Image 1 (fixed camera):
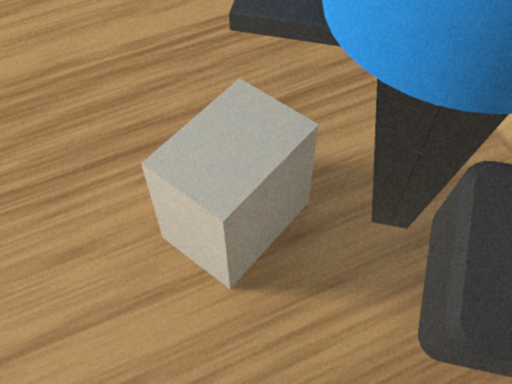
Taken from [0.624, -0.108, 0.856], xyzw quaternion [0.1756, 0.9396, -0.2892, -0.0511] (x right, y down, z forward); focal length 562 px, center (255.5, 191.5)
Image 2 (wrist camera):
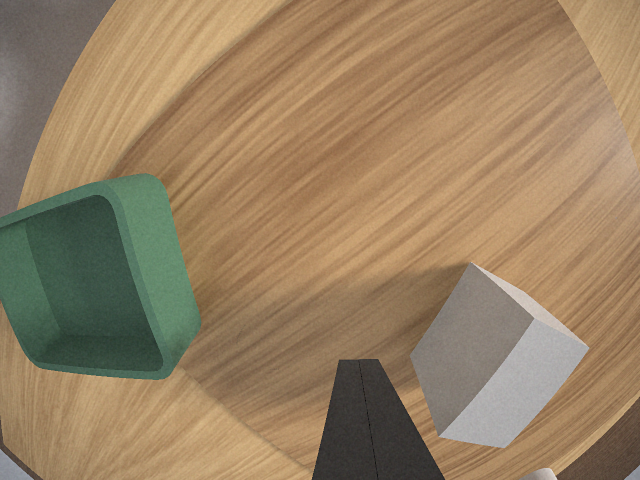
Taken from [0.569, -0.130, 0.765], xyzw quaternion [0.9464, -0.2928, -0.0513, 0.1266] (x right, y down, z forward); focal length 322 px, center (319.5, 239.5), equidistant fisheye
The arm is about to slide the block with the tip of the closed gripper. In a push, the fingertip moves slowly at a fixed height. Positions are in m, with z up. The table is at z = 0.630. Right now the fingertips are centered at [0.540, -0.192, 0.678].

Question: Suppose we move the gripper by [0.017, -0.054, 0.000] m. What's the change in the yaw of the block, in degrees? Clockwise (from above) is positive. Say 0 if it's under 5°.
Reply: -27

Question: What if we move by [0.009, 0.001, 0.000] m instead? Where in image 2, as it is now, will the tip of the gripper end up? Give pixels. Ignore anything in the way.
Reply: [379, 348]

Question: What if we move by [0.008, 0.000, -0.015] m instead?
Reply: [372, 330]

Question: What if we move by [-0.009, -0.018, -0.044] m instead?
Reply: [354, 341]

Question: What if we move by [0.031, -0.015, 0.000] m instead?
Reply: [455, 346]

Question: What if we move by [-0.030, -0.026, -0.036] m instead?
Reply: [327, 380]

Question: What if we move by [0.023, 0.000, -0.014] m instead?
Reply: [407, 309]
